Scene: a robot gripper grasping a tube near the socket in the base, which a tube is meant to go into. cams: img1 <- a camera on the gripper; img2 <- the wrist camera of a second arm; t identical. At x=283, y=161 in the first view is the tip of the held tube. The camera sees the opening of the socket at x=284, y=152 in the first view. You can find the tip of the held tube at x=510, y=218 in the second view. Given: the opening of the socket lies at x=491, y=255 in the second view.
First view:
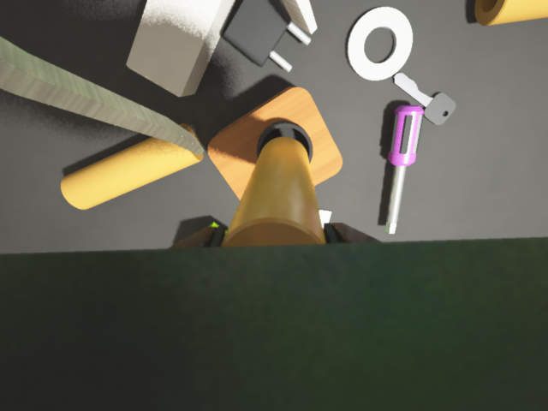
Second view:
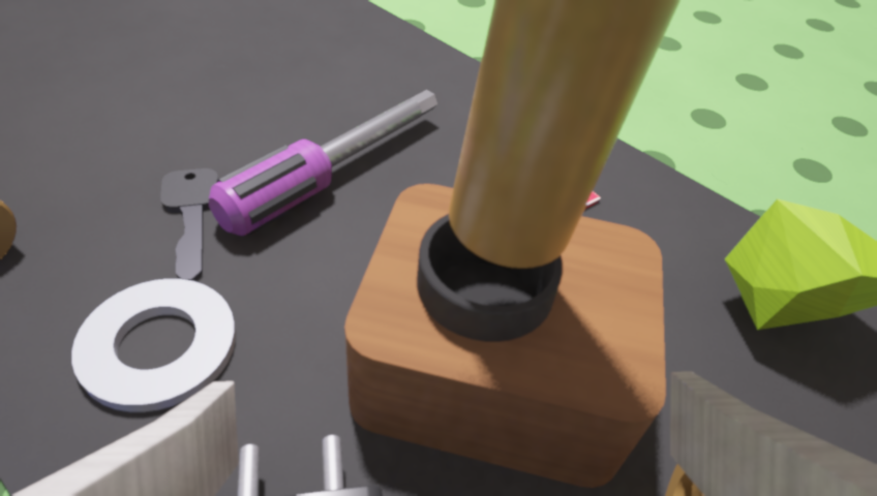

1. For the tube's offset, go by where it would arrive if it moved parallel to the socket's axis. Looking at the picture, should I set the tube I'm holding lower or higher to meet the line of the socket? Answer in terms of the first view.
higher
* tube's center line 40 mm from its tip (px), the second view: x=562, y=63
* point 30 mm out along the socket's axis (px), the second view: x=513, y=154

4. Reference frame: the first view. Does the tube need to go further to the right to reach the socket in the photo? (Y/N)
Y

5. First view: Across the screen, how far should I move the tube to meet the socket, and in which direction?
1.2 mm to the right
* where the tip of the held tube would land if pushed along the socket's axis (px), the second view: x=502, y=253
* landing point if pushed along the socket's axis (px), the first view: x=282, y=156
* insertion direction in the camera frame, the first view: [-0.01, -0.41, 0.91]

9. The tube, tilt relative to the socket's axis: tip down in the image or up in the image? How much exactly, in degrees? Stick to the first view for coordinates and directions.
up, 0.2°
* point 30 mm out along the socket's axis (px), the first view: x=287, y=166
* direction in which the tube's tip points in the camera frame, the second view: [-0.14, 0.64, 0.75]
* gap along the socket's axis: 11.4 mm
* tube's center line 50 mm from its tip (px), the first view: x=280, y=194

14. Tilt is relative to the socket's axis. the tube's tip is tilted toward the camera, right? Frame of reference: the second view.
no
